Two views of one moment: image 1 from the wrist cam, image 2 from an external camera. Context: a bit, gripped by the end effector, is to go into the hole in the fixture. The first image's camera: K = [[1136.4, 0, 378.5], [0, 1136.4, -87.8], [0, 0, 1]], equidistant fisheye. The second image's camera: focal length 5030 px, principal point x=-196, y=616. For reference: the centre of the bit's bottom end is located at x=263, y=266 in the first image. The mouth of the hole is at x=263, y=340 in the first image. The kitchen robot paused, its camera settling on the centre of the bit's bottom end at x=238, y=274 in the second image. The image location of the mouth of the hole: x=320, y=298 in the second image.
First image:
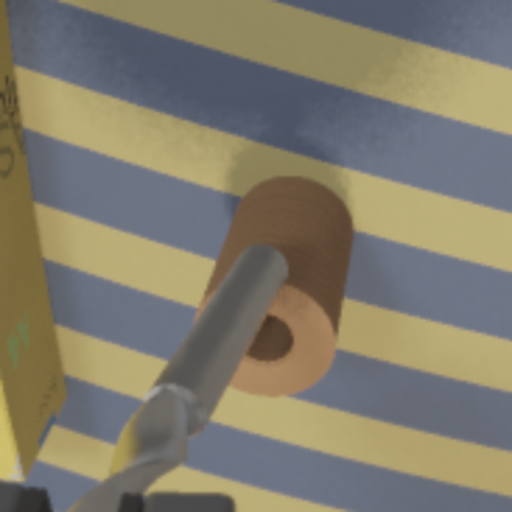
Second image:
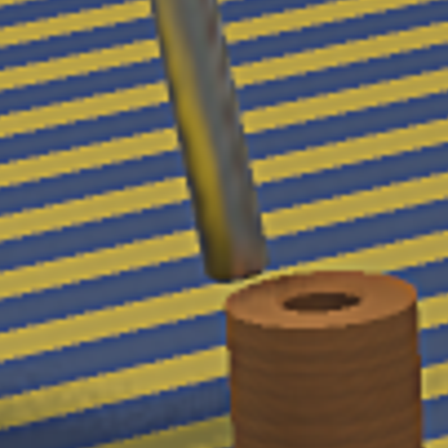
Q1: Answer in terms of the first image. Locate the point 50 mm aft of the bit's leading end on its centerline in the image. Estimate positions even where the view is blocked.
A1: x=147, y=457
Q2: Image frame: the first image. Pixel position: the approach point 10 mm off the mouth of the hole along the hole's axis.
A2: x=253, y=378
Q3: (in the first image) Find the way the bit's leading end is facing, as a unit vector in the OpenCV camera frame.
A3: [0.15, -0.11, 0.98]
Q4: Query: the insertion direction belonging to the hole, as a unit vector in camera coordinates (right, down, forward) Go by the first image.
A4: [0.06, -0.21, 0.98]
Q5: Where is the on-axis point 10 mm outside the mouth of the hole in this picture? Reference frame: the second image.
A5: x=315, y=211
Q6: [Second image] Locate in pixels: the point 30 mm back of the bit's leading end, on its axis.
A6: x=187, y=17
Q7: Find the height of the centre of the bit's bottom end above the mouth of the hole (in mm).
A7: 0.5 mm
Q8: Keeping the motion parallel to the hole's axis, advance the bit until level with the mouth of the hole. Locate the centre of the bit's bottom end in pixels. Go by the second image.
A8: x=238, y=278
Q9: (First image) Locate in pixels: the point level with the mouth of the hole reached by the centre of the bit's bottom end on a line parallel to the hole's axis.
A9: x=264, y=264
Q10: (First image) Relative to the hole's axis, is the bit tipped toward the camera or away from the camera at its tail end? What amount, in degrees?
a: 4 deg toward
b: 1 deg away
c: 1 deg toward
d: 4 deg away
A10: a
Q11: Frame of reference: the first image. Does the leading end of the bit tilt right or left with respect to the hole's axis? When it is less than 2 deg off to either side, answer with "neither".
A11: Right
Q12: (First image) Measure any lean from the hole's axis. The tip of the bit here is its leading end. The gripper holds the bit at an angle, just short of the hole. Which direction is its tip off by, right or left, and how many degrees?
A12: Right, 6 degrees
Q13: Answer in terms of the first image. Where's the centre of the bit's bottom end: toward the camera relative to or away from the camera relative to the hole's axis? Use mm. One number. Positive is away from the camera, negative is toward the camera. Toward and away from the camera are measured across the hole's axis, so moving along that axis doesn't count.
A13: -12.8
